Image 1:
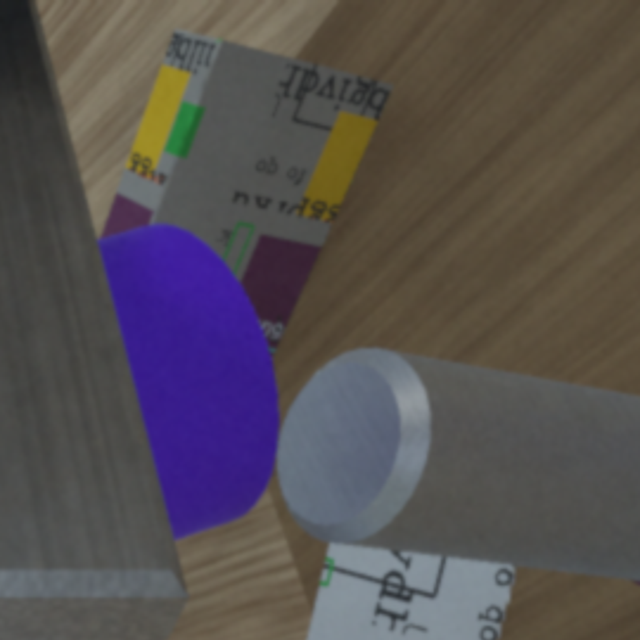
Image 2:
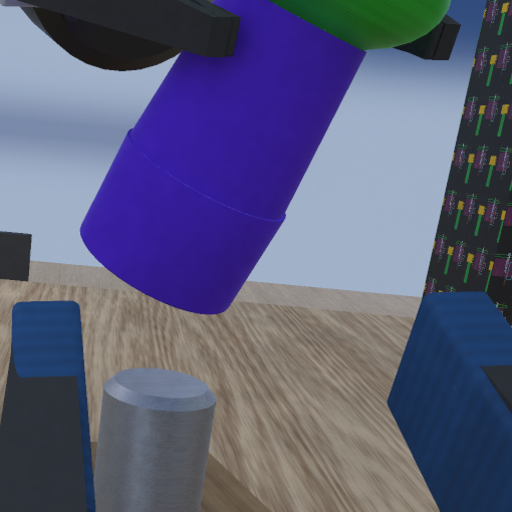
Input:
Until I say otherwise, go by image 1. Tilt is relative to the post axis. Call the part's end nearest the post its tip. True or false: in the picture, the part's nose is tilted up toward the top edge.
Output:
True

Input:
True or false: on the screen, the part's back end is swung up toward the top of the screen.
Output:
False

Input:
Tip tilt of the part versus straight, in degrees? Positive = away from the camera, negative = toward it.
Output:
-2.3°

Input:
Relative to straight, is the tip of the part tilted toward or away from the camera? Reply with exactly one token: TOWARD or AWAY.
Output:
TOWARD

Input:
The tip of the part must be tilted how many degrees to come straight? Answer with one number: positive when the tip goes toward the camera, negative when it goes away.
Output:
-2.3°

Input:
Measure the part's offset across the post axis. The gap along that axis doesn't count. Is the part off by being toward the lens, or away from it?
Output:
Toward the lens, 1 mm.

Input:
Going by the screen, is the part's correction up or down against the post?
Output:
The correction is down on the screen.
